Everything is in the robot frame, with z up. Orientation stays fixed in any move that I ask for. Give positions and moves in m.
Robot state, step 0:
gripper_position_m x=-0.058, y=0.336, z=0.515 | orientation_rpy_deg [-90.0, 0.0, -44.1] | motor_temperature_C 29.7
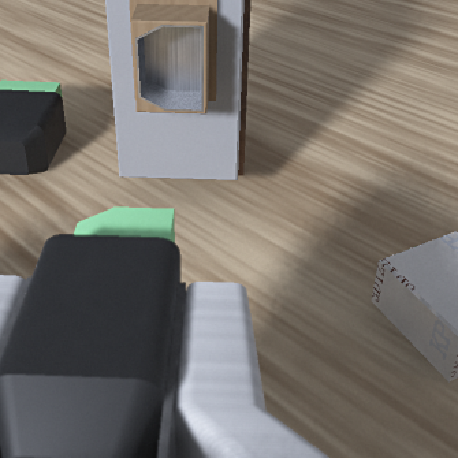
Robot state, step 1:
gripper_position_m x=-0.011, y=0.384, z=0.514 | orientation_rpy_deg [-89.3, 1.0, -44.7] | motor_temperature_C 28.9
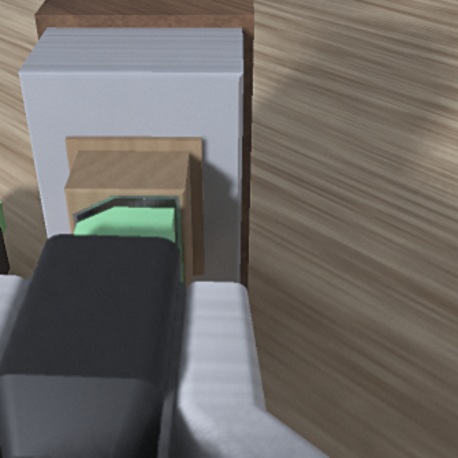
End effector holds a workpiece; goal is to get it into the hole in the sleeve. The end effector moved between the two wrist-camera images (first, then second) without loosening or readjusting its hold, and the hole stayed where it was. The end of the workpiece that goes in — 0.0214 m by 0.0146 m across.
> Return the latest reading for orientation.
[-89.3, 1.0, -44.7]
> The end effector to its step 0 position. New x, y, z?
x=-0.058, y=0.336, z=0.515
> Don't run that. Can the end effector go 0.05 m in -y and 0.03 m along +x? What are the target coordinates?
x=0.019, y=0.334, z=0.514
